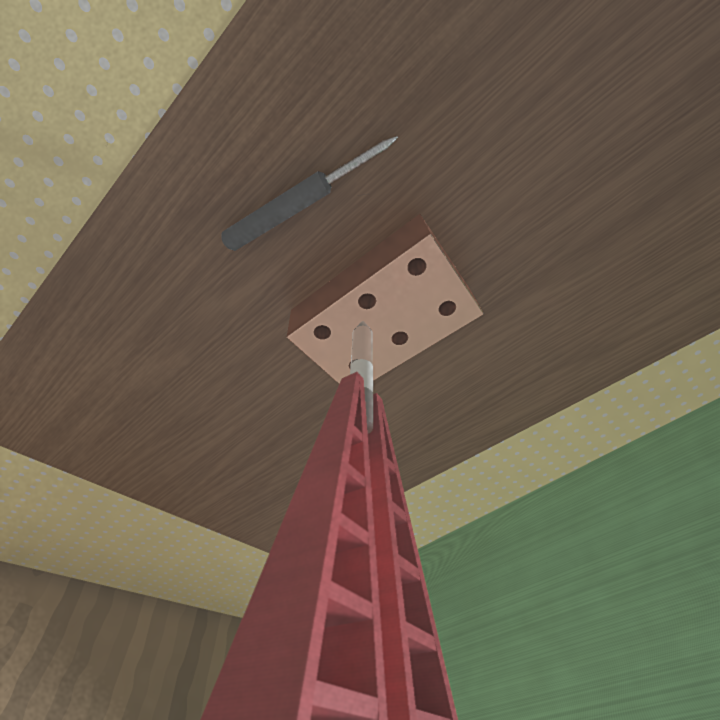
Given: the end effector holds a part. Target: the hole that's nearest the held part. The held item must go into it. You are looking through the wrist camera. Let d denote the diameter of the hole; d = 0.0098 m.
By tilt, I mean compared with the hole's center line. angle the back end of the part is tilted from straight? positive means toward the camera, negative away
-2°
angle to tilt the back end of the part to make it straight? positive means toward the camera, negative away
+2°
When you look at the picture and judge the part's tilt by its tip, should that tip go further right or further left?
The tip should go further left.
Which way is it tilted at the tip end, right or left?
right
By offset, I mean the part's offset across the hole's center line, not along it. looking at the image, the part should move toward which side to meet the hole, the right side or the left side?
the right side
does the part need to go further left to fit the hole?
no
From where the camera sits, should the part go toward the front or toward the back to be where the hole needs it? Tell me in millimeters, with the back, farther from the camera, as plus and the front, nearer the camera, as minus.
+7 mm
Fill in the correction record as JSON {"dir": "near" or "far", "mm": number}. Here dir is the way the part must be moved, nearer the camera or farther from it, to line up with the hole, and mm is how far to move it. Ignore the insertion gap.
{"dir": "far", "mm": 7}
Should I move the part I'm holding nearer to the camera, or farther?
I should move it farther.
